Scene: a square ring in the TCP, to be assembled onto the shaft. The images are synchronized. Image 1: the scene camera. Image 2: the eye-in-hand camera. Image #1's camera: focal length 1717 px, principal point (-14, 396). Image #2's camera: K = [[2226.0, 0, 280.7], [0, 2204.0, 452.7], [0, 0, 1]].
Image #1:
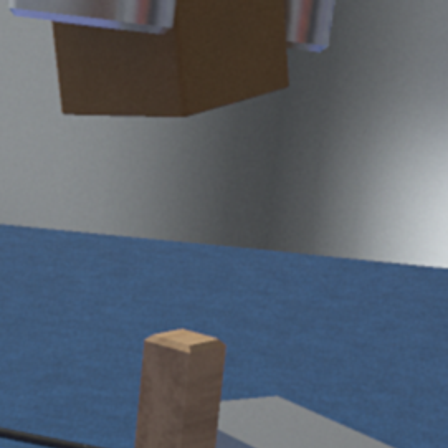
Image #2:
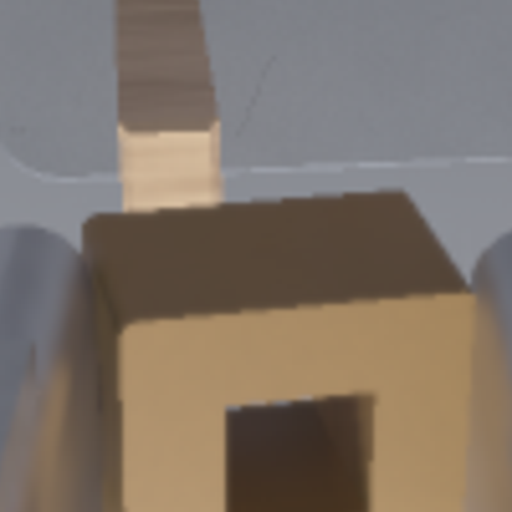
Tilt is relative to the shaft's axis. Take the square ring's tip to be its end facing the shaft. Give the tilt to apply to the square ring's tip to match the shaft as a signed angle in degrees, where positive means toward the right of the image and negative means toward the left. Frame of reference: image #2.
+8°
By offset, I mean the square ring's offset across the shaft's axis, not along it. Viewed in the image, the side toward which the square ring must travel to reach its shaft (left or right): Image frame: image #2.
Left
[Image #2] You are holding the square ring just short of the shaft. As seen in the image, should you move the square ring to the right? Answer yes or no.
No
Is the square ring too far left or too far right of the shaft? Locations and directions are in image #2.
right
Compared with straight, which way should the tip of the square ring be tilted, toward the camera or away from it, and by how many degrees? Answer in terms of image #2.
Away from the camera, 7°
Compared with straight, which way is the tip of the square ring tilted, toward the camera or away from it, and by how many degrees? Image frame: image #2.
Toward the camera, 7°
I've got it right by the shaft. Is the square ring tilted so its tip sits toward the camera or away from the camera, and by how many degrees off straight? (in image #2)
Tip toward the camera, 7°
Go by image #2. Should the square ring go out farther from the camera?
No
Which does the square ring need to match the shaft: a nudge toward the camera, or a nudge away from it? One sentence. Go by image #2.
It needs a nudge toward the camera.
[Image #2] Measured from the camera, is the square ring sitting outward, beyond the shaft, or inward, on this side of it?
Outward
